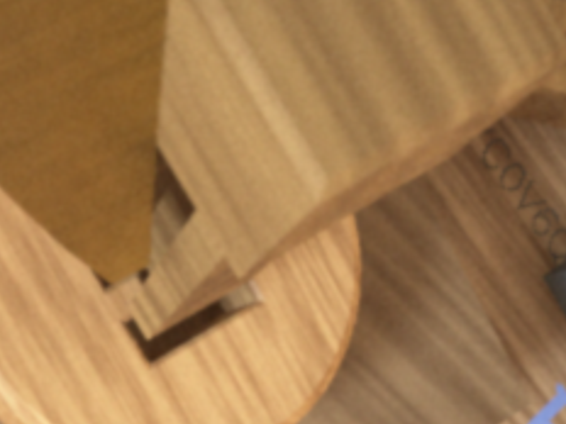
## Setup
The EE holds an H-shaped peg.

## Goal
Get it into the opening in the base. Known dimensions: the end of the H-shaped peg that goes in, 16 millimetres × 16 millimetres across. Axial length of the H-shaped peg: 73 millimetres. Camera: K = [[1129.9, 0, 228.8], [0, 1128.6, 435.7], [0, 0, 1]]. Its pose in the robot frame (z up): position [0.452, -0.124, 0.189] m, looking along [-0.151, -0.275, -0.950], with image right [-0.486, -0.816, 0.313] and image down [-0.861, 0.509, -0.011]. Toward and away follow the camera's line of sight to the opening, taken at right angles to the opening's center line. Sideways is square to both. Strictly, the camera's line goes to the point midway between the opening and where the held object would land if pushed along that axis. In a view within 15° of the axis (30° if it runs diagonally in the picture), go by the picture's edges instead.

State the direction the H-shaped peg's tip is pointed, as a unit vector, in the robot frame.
[-0.12, -0.02, -0.99]
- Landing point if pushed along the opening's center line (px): (164, 258)

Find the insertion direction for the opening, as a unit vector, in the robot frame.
[0.00, 0.00, -1.00]
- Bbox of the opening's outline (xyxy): [86, 189, 255, 357]
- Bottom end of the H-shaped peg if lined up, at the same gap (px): (175, 271)
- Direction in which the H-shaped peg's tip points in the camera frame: [-0.24, 0.10, 0.97]
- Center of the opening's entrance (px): (173, 273)
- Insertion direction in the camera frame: [-0.31, 0.01, 0.95]

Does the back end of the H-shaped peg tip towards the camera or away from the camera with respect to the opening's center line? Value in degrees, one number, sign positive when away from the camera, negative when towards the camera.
-1.2

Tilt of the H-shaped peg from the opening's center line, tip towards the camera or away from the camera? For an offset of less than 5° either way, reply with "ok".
ok
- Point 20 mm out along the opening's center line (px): (220, 246)
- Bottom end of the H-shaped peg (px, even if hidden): (166, 256)
